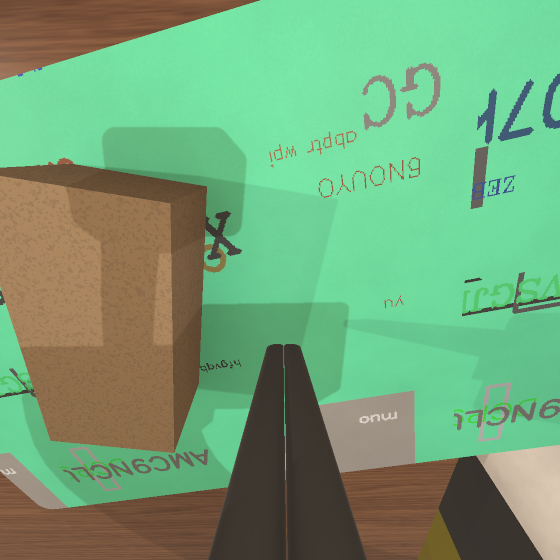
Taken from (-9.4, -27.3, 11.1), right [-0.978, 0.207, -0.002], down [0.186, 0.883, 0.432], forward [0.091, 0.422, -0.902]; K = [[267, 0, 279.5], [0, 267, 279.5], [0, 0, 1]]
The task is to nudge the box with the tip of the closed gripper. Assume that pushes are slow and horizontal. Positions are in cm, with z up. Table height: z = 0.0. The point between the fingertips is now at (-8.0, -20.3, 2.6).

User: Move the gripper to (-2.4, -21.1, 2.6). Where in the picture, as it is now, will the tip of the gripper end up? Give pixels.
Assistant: (143, 356)

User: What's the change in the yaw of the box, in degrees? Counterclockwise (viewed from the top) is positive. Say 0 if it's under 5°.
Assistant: -20
